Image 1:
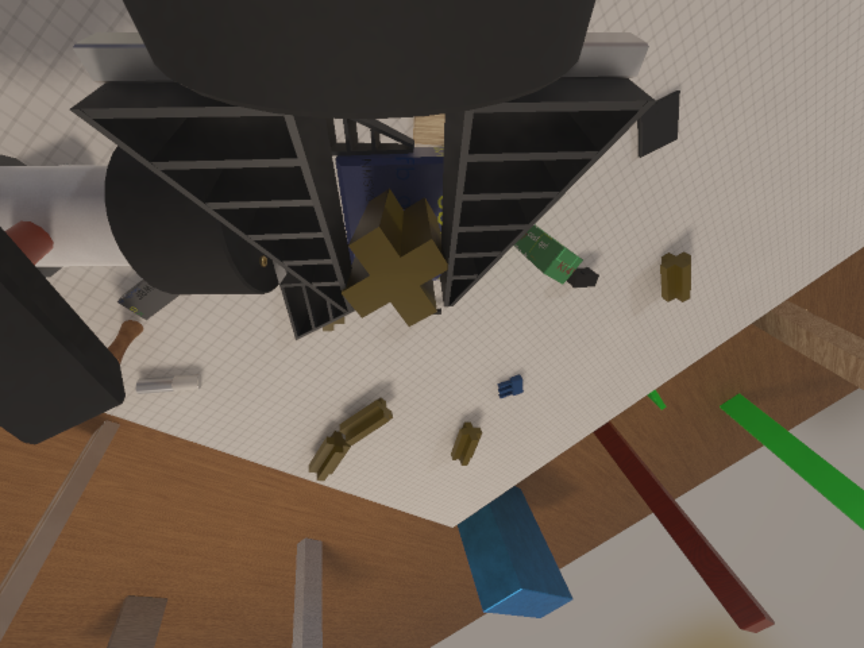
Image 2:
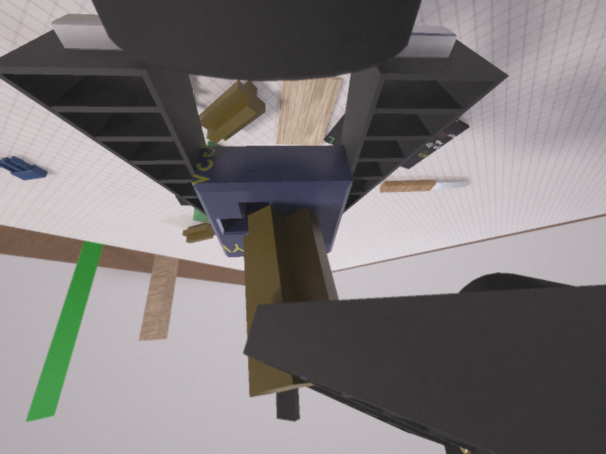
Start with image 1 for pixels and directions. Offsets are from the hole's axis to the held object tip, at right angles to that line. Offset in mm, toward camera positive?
9 mm

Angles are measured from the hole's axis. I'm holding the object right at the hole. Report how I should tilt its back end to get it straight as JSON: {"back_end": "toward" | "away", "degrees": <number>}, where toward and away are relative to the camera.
{"back_end": "away", "degrees": 6}

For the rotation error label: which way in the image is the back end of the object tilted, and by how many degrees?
Left, 2°

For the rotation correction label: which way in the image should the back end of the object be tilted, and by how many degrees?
Right, 2°

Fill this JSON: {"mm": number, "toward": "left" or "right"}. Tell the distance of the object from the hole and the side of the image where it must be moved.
{"mm": 2, "toward": "right"}

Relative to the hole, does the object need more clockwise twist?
Yes.

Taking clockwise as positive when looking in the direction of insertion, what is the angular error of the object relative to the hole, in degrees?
-30°

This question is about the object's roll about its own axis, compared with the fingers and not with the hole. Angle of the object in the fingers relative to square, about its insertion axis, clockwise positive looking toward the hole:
-30°
